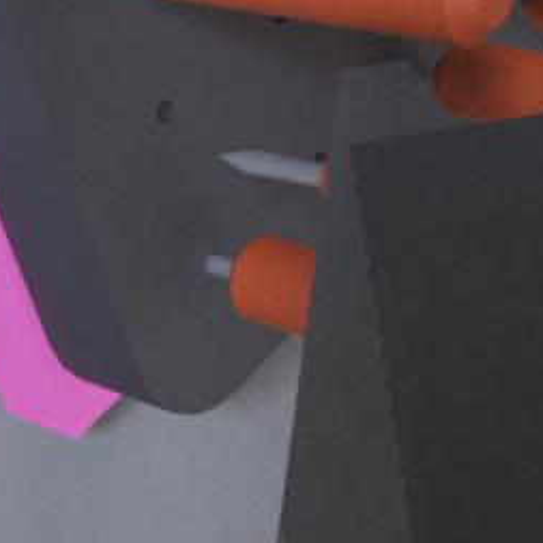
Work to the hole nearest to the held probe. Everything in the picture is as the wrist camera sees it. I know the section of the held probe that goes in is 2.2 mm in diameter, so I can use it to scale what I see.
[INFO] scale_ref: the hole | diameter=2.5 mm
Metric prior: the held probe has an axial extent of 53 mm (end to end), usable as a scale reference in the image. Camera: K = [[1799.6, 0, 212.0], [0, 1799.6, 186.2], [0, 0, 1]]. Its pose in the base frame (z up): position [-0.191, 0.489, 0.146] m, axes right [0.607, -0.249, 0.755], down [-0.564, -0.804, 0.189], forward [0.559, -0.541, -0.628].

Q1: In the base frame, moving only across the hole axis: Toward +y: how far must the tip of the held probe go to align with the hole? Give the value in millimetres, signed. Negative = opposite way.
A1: 0
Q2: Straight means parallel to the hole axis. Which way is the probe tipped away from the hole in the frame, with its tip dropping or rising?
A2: dropping
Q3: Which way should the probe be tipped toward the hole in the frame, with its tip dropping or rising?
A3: rising
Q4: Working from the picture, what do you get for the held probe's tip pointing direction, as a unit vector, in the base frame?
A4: [0.00, -0.04, -1.00]
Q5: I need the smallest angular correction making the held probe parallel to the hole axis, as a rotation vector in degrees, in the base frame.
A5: [2, 0, 0]
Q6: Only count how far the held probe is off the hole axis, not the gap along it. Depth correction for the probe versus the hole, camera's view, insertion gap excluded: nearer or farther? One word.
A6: farther
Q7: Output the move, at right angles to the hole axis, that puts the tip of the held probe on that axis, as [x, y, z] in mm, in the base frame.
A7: [4.7, -0.1, 0.0]
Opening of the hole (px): [165, 112]
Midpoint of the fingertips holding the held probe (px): [389, 175]
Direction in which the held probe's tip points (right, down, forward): [-0.75, -0.16, 0.65]
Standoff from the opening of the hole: 11 mm
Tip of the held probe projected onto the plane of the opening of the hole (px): [136, 136]
